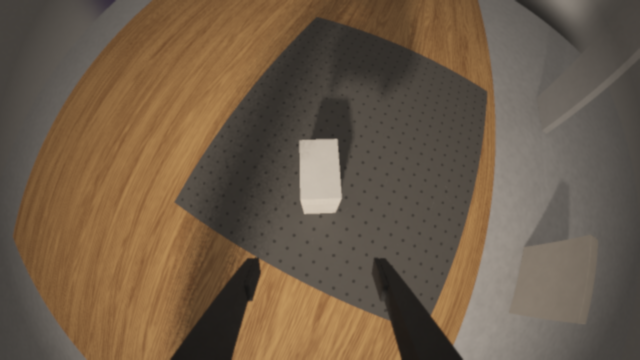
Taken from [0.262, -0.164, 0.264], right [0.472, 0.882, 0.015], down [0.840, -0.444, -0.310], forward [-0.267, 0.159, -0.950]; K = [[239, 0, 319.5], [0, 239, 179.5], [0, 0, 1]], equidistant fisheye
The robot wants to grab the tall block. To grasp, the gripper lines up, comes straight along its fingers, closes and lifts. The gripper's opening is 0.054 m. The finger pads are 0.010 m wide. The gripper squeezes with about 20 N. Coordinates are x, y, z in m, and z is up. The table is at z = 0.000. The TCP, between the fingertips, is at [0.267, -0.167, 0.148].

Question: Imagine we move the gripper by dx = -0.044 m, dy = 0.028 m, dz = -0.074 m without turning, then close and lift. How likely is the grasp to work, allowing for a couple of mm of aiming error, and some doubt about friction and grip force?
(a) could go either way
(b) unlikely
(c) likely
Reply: b
